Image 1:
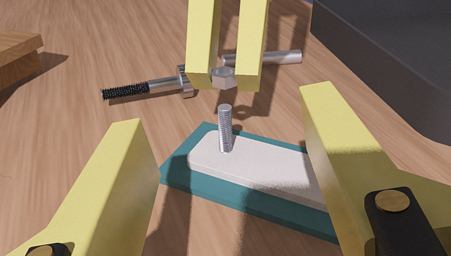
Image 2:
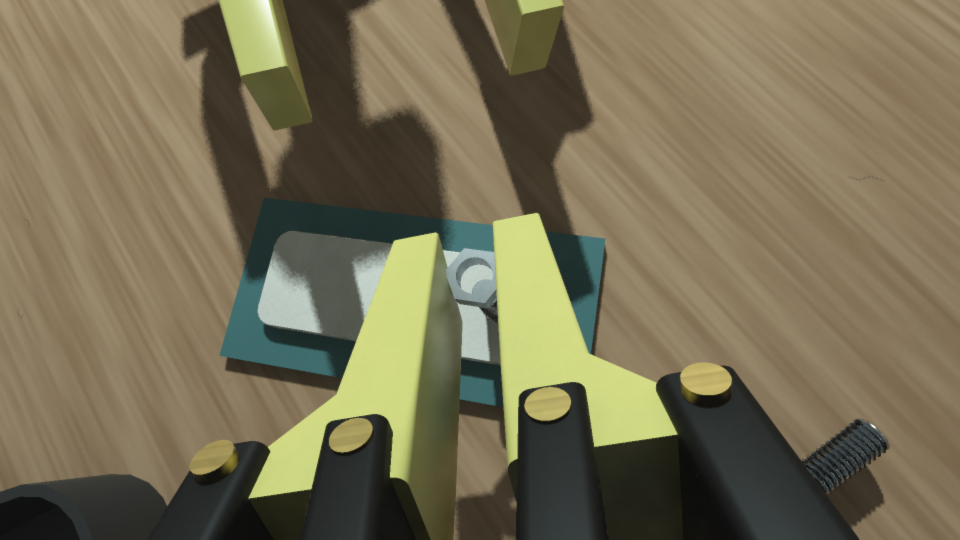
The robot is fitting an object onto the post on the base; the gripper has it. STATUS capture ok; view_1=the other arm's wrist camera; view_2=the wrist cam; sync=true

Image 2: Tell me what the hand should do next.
It's lined up and straight, so slide it straight on.
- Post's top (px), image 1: [224, 107]
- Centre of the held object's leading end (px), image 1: [224, 83]
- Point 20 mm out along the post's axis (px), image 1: [223, 61]
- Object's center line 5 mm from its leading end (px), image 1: [224, 72]
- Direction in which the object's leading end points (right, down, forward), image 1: [0.02, 0.82, 0.57]
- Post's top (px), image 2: [485, 292]
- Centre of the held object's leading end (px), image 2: [478, 281]
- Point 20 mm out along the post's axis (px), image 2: [470, 267]
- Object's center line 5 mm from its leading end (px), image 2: [474, 275]
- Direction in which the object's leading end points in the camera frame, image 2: [0.15, 0.27, 0.95]
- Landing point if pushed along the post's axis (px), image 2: [485, 293]
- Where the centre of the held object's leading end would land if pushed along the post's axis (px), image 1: [224, 106]
